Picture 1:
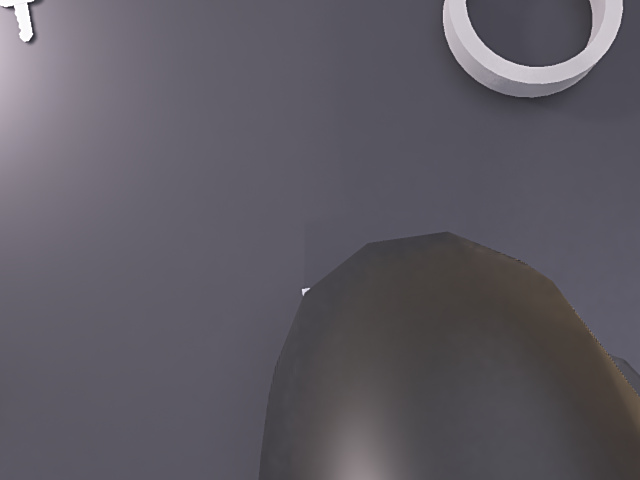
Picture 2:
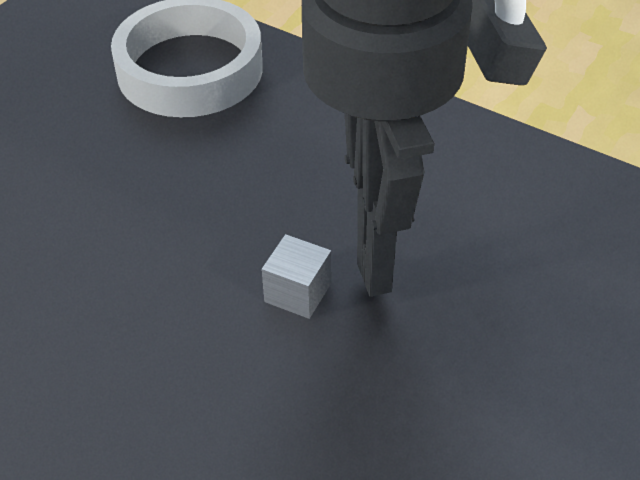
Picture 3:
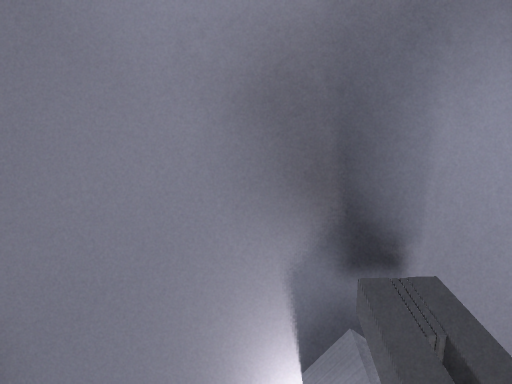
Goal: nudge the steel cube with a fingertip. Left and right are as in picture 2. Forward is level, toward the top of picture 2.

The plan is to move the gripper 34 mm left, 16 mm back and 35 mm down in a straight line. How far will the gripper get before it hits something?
About 16 mm
